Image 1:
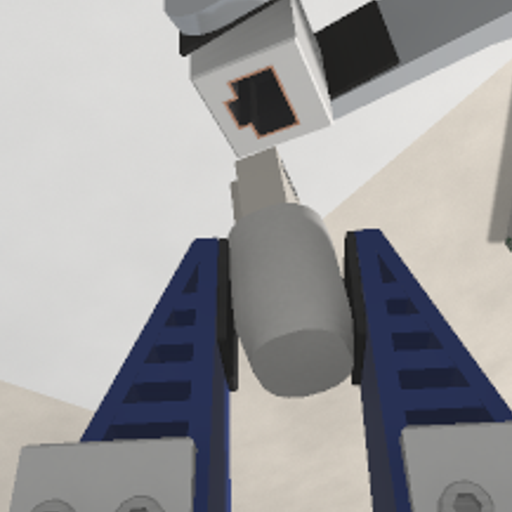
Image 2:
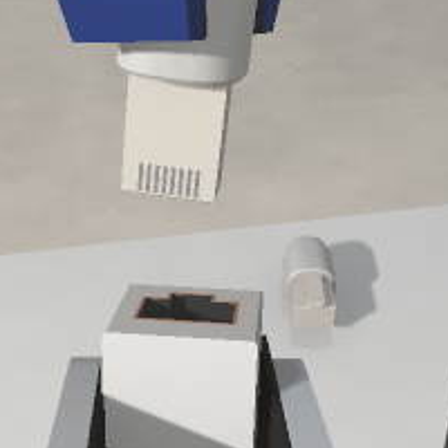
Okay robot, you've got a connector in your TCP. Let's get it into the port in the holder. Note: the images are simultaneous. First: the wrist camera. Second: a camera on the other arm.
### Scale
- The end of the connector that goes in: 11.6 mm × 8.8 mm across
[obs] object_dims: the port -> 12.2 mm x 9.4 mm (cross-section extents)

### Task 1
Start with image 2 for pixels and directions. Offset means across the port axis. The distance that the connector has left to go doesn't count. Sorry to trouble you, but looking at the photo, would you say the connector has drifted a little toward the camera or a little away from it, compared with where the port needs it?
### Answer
away

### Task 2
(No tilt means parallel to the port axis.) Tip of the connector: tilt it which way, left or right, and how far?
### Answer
4° to the right

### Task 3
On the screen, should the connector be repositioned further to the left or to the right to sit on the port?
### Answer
It should be repositioned further to the right.

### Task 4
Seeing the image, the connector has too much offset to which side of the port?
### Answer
The left

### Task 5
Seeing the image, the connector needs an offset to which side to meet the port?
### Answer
The right

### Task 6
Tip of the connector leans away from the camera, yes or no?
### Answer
Yes
